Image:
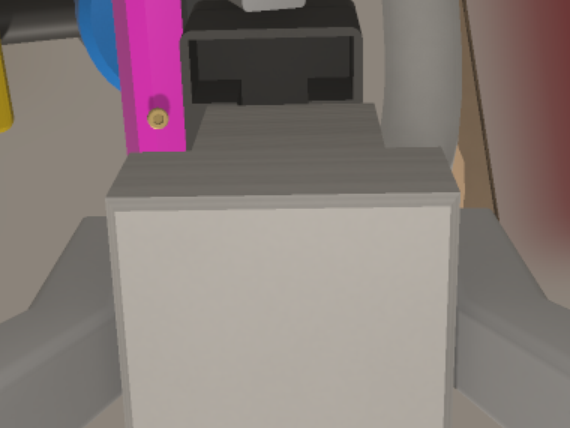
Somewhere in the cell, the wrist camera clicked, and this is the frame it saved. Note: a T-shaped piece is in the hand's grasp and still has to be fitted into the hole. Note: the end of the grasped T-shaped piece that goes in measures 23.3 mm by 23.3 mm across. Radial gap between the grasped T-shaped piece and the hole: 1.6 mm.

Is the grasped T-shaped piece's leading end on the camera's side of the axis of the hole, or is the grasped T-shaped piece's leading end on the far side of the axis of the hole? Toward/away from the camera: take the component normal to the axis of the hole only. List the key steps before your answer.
Tip at (292, 183), hole at (273, 116)
Gap along the axis ≈ 25.4 mm
Pushed straight in, it lands at (292, 125)
Its miss has a component of 7.9 px away from the camera
Scale that way ≈ 5.72 px/mm
Offset = 7.9 / 5.72 = 1.4 mm
Final answer: Far side
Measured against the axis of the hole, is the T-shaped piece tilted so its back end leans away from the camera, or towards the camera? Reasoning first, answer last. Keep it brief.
Tip at (292, 183)
50 mm back along its center line: (285, 351)
If it were straight, that would be at (291, 377)
The difference has a component of 25.4 px towards the camera
At about 8.72 px/mm, that's 25.4 / 8.72 = 2.9 mm
Its back end leans asin(2.9 / 50) = 3° that way, so its tip points away from the camera
Final answer: Towards
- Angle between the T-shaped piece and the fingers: 6°
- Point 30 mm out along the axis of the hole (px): (269, 186)
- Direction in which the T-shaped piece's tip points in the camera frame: [0.03, -0.34, 0.94]
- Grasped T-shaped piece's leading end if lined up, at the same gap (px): (269, 174)
